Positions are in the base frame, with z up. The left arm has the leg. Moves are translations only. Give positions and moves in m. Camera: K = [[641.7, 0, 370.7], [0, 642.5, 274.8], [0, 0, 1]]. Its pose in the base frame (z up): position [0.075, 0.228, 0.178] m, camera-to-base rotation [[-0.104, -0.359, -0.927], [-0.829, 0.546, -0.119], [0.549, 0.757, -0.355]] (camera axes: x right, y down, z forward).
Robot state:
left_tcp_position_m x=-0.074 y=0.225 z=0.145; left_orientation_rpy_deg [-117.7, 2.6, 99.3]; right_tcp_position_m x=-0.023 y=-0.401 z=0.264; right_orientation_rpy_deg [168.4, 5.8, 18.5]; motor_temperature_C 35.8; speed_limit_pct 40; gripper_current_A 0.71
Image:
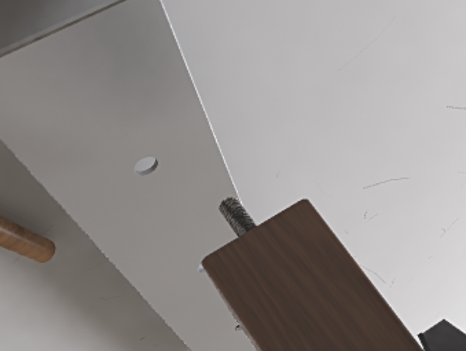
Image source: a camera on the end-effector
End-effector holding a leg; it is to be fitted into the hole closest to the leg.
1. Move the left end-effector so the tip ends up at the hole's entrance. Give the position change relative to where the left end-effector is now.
x=0.004 y=0.013 z=-0.022
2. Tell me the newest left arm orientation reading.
[-117.7, 2.6, 99.3]
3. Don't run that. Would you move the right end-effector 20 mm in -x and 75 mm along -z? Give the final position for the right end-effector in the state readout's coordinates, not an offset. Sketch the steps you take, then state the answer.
Now at x=-0.023 y=-0.401 z=0.264
Move by x=-0.020 y=0.000 z=-0.075
x: -0.023 - 0.020 = -0.043
y: -0.401 + 0.000 = -0.401
z: 0.264 - 0.075 = 0.189
=> x=-0.043 y=-0.401 z=0.189
